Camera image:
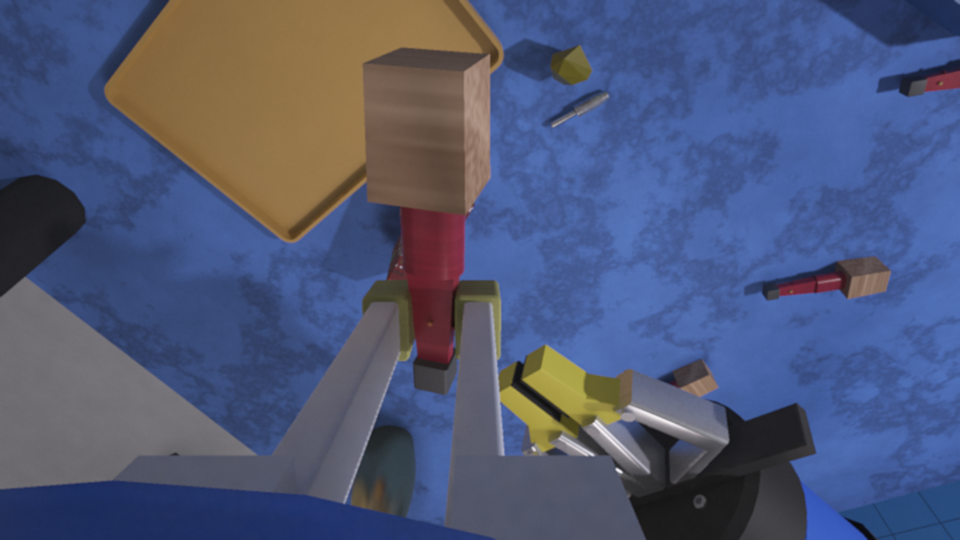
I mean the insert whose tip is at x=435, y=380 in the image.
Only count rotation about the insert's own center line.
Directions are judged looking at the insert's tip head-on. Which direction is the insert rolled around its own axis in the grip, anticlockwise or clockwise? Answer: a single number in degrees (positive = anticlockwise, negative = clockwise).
+14.7

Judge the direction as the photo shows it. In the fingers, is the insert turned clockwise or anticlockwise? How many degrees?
clockwise, 14.7 deg
